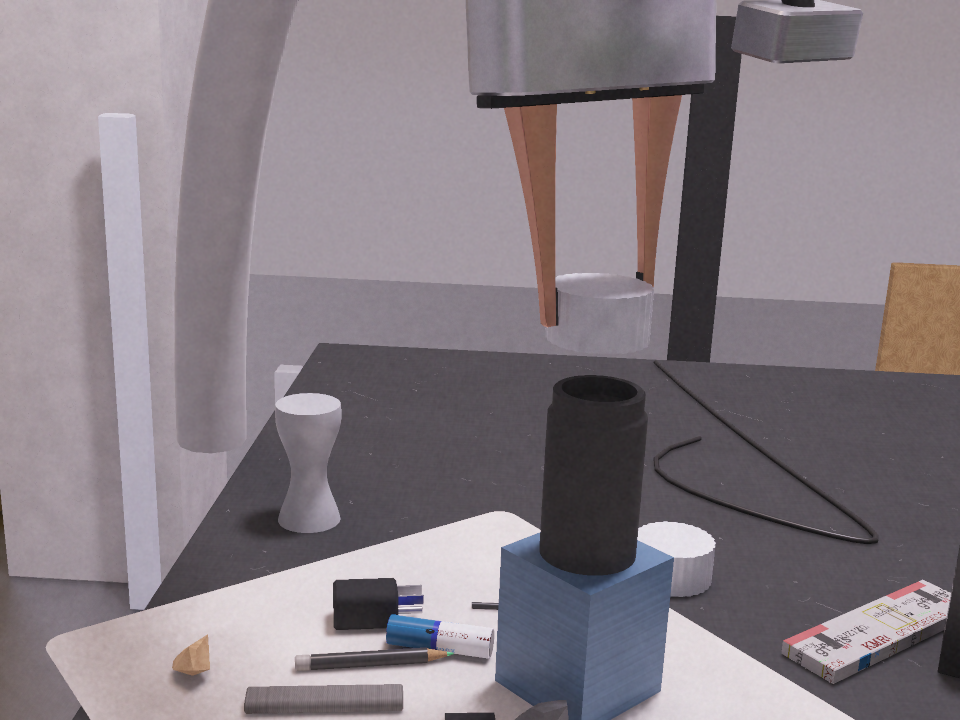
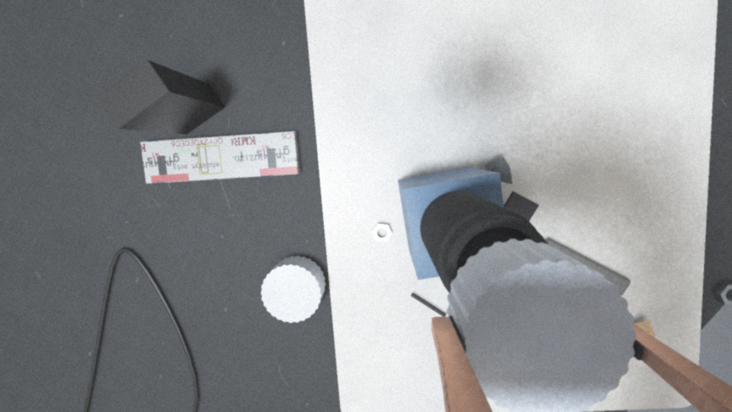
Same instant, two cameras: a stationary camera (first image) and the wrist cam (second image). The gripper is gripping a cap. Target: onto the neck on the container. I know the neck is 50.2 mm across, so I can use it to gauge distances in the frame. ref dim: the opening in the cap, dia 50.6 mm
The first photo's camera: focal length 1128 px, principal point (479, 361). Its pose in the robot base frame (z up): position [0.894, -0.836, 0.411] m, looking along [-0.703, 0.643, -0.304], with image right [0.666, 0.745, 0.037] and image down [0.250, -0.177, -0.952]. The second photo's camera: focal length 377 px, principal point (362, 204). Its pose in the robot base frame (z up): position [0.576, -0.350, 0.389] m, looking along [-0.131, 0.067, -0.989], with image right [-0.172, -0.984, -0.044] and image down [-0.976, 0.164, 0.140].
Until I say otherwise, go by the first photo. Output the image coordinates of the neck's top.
(599, 389)
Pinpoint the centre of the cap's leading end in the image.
(597, 338)
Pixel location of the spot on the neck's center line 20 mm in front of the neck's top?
(601, 353)
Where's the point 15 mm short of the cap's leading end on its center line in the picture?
(599, 311)
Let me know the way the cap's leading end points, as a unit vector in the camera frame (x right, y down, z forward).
[-0.04, 0.95, 0.31]
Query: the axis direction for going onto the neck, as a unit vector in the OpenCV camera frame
[-0.04, 0.95, 0.30]
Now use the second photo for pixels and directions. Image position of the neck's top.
(500, 269)
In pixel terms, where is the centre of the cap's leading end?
(515, 306)
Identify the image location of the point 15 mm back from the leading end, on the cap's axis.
(530, 322)
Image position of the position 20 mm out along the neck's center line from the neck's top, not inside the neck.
(515, 284)
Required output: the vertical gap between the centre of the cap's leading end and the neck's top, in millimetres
26.4
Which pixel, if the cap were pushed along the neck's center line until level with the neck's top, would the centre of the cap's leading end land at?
(495, 283)
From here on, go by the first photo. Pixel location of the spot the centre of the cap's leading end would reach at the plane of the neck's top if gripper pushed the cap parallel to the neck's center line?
(593, 385)
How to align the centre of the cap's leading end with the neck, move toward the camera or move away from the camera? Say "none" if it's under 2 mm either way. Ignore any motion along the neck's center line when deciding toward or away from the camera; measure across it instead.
Toward
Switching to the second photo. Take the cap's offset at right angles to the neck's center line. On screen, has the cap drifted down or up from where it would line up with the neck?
Down
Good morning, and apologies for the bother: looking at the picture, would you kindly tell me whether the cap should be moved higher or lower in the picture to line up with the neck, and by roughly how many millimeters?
Higher, by 6.9 mm
